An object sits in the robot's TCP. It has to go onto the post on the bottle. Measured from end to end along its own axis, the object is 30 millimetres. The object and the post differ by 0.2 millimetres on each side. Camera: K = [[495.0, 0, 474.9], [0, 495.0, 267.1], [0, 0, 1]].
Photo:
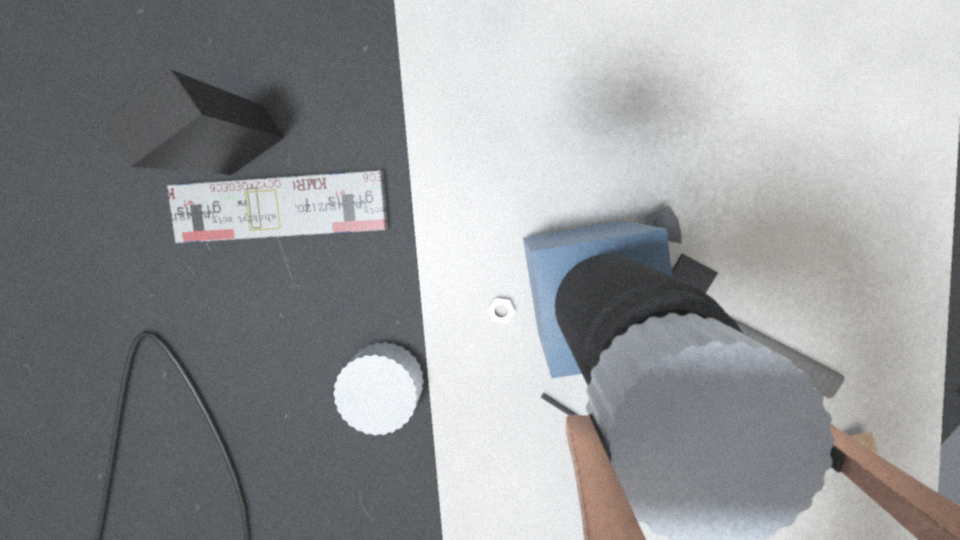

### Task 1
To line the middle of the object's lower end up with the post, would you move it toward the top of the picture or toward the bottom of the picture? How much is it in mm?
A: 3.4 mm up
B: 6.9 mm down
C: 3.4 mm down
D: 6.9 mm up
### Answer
D
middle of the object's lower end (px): [676, 401]
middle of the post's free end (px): [673, 370]
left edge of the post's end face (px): [599, 369]
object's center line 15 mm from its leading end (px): [695, 422]
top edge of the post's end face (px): [678, 298]
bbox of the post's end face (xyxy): [599, 298, 749, 440]
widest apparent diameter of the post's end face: 151 px
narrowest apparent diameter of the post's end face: 140 px
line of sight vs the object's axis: 29°
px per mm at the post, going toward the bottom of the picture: 3.0
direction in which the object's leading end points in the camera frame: [0.04, -0.14, 0.99]
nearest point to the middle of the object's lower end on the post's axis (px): [683, 380]
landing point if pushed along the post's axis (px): [667, 391]
